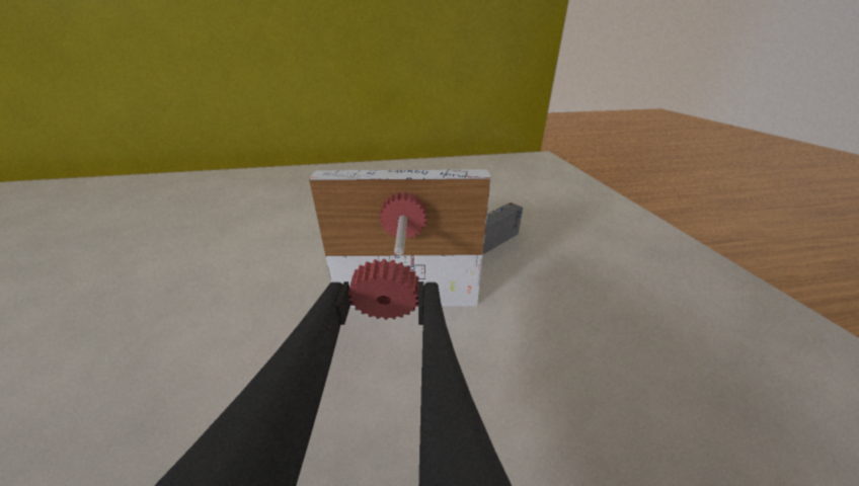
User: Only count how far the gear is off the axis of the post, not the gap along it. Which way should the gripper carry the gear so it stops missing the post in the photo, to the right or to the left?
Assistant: It should carry it to the right.
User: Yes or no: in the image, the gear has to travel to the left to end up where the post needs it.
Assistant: No
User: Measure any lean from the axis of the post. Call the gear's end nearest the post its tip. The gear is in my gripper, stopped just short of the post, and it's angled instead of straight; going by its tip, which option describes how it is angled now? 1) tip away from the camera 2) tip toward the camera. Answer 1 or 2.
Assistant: 2
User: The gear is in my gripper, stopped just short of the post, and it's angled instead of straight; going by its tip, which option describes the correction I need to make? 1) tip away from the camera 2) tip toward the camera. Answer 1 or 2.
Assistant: 1
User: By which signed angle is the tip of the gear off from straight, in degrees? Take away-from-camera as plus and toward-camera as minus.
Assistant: -11.3°
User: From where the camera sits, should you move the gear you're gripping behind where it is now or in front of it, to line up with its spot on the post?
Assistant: Behind
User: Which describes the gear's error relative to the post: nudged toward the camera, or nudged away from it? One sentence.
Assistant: It's nudged toward the camera.
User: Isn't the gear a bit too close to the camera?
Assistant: Yes
